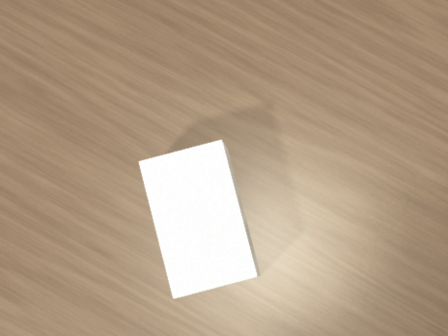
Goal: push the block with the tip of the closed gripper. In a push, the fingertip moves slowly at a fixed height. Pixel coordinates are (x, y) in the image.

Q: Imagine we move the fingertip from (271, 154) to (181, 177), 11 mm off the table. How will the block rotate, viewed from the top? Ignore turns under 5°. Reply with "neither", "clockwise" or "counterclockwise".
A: counterclockwise
